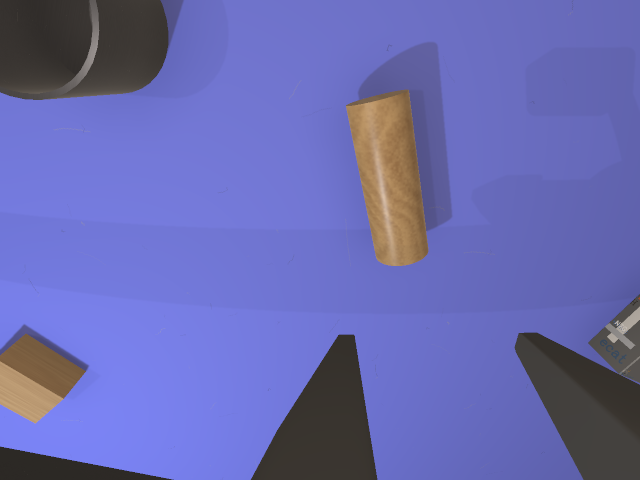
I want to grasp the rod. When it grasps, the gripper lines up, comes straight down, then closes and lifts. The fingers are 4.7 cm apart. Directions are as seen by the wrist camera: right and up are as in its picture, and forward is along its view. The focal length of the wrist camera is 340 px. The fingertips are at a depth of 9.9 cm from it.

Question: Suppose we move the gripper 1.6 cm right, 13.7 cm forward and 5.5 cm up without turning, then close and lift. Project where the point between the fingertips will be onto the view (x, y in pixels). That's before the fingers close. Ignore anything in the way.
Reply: [390, 203]

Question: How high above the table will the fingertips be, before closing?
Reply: 3.8 cm

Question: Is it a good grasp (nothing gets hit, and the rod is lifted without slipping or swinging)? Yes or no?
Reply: No

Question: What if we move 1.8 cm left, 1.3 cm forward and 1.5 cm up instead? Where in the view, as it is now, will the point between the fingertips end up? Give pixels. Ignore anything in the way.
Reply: [366, 282]

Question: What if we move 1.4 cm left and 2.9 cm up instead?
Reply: [388, 242]

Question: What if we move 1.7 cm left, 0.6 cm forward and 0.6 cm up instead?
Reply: [374, 316]

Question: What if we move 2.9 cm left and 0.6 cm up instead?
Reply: [334, 321]

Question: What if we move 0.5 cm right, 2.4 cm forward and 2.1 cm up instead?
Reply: [426, 264]

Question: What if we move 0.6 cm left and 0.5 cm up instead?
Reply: [415, 323]
